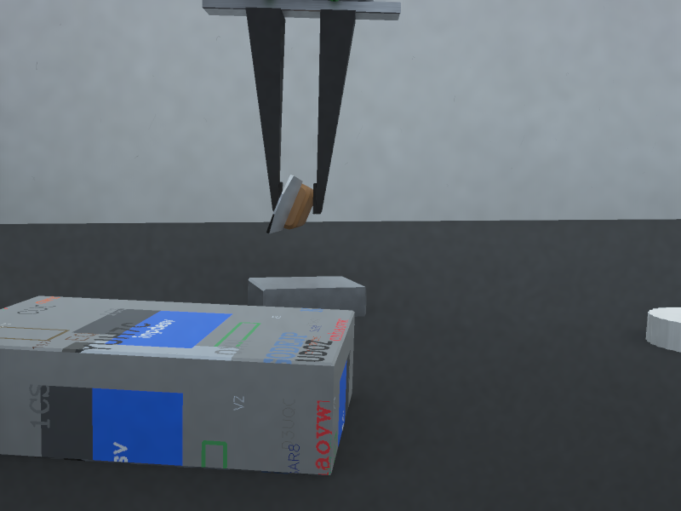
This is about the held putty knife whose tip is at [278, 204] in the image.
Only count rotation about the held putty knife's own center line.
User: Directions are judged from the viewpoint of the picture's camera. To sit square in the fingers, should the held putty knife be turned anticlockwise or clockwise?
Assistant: anticlockwise

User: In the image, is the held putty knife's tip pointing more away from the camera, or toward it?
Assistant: toward

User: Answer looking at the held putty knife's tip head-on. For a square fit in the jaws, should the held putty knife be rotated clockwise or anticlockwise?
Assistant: anticlockwise
